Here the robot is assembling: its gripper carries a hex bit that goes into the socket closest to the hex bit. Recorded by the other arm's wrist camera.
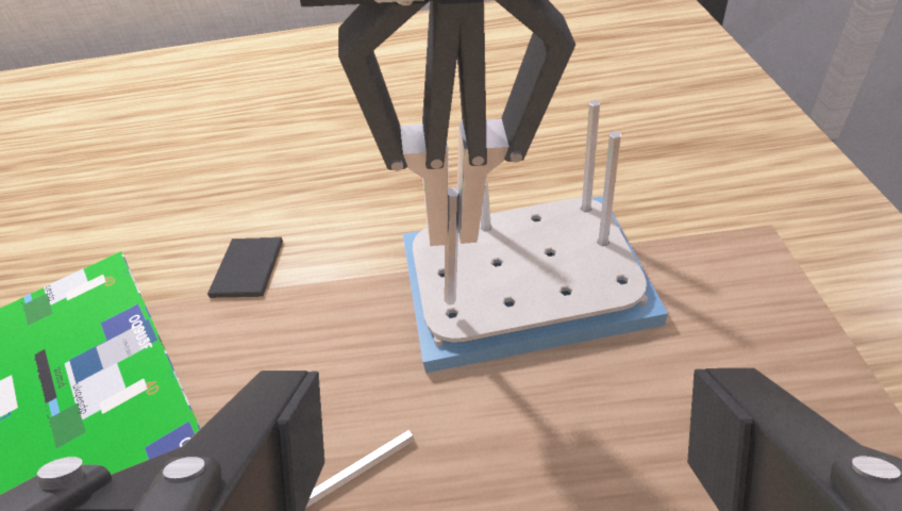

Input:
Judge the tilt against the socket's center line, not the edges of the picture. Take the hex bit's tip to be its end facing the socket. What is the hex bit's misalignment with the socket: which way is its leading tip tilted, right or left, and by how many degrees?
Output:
Left, 6 degrees
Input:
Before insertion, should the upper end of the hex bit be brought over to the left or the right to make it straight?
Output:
left
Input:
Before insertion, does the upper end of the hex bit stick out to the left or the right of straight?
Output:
right
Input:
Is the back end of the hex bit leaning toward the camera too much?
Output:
Yes
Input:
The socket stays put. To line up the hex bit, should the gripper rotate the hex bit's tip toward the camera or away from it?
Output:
Rotate the tip 7° toward the camera.
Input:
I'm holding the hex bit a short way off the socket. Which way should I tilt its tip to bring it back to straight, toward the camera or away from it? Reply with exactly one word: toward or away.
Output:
toward
